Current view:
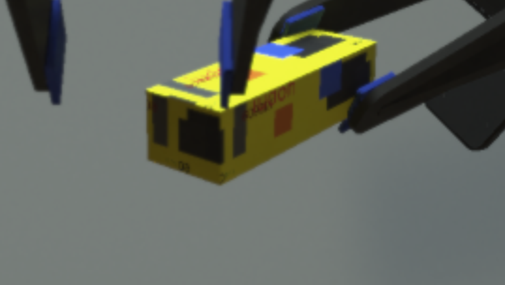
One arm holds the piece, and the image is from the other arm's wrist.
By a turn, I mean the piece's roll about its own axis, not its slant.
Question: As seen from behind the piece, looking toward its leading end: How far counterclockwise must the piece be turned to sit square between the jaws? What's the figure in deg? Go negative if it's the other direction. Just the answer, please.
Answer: 29
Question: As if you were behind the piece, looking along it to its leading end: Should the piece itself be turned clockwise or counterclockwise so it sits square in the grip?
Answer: Counterclockwise
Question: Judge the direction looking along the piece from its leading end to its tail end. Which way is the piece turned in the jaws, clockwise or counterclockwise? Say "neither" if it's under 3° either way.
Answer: Counterclockwise
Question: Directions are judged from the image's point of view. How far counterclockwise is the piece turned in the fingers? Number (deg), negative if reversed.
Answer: 29
